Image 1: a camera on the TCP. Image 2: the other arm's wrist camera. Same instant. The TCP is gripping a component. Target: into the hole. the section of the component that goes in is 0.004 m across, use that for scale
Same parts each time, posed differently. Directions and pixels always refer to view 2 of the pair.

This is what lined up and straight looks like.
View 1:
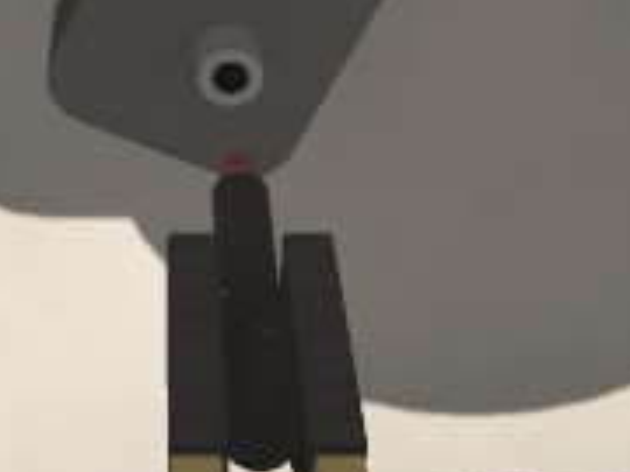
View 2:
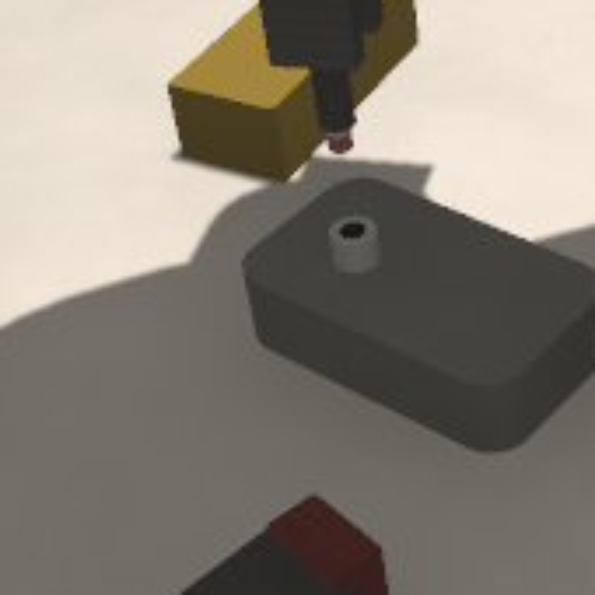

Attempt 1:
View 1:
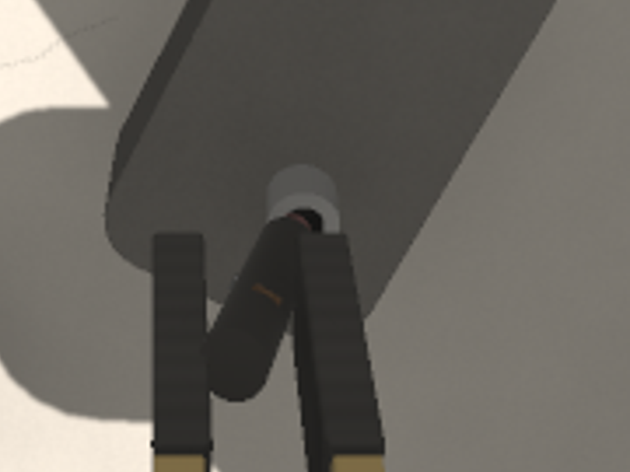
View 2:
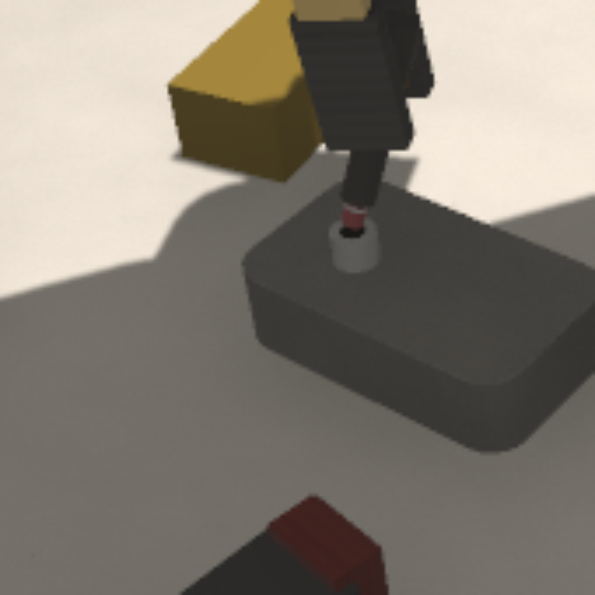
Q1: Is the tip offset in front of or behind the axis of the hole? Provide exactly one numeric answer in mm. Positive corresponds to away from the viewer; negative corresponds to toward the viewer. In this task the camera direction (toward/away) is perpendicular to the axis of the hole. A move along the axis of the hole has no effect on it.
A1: 1
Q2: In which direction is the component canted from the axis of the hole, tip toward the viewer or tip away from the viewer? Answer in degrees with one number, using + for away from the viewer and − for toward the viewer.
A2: -3.5
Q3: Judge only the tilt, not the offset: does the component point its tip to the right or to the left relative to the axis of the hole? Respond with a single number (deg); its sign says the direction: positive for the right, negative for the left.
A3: -18.9
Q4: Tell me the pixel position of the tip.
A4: (352, 222)
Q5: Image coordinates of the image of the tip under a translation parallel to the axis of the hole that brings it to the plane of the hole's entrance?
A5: (352, 225)
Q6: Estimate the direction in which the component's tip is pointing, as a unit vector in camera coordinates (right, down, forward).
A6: [-0.25, 0.80, 0.55]

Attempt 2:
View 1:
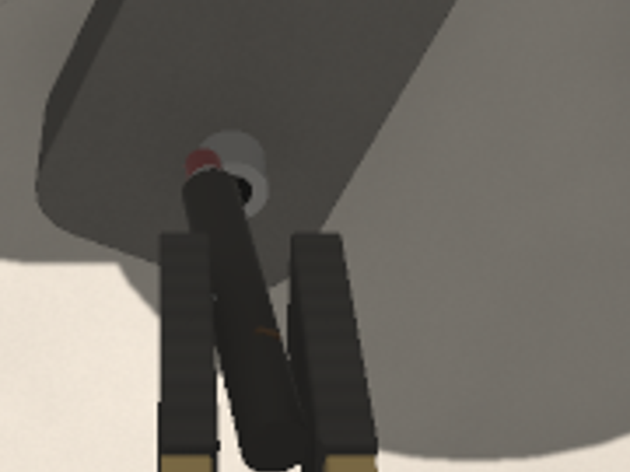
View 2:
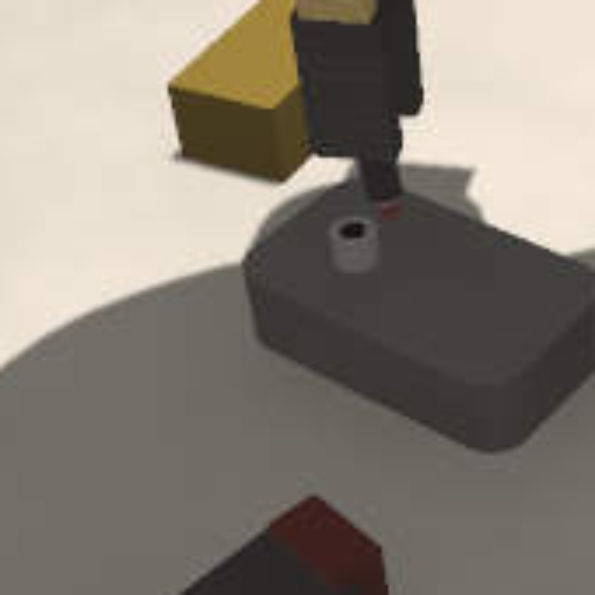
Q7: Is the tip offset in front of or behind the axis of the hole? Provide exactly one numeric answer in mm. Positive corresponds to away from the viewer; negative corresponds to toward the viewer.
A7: 1
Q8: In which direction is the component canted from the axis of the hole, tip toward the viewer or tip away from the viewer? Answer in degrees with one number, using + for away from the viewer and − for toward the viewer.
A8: 6.8
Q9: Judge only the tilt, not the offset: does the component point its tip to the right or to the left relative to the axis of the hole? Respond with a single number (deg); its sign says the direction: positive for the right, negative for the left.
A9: 4.3
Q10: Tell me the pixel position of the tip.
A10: (388, 211)
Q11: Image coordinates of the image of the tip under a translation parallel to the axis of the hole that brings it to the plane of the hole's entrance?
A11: (390, 220)
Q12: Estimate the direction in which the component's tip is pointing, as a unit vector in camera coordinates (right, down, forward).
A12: [0.12, 0.66, 0.74]

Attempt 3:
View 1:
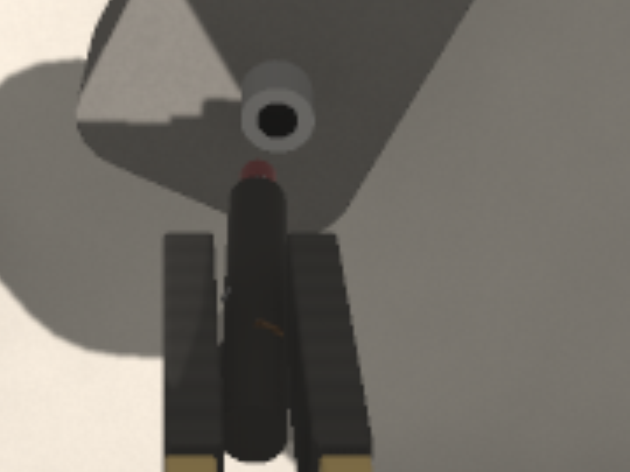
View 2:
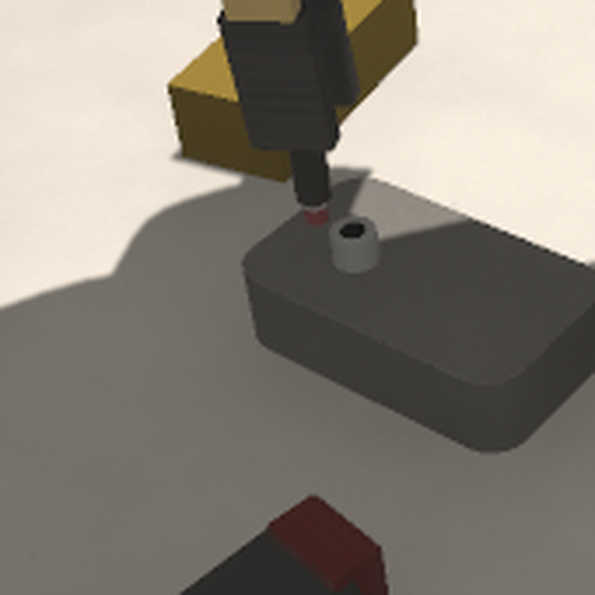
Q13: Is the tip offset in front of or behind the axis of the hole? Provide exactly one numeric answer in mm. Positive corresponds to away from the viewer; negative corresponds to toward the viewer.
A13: 4
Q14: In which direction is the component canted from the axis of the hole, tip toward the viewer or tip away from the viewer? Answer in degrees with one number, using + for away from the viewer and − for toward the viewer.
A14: -0.5
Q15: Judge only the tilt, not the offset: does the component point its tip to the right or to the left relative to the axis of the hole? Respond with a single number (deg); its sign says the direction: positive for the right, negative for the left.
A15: -1.0
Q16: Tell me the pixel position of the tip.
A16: (317, 219)
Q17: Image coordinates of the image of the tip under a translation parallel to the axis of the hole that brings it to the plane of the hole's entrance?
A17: (317, 220)
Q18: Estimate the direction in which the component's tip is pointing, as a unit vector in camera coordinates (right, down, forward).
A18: [0.04, 0.76, 0.64]

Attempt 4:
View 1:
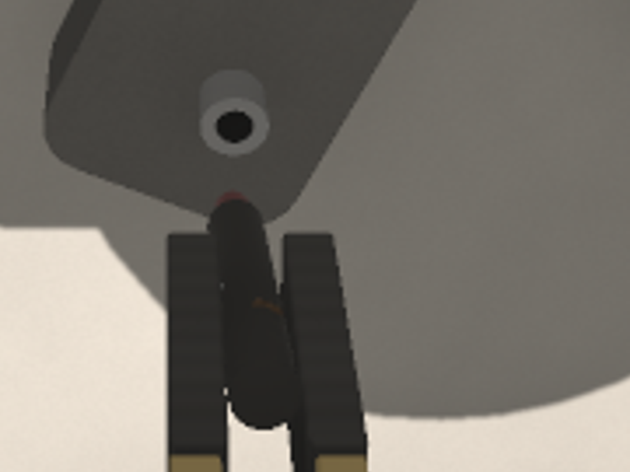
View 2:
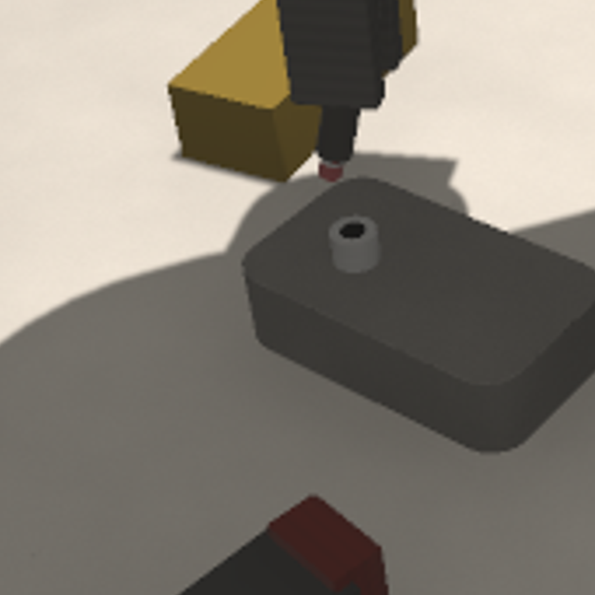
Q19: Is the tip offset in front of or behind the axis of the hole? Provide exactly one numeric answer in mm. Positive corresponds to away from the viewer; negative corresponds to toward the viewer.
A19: 2
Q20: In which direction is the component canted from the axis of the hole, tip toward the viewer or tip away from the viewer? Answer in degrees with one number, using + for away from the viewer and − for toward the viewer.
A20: 6.0
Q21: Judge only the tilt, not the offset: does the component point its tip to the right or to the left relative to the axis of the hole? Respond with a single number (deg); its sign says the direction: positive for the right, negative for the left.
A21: -14.3
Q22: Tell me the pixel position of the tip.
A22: (330, 174)
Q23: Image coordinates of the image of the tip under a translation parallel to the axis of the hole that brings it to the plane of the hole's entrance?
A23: (337, 225)
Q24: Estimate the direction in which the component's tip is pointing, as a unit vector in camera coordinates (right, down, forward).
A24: [-0.20, 0.70, 0.69]
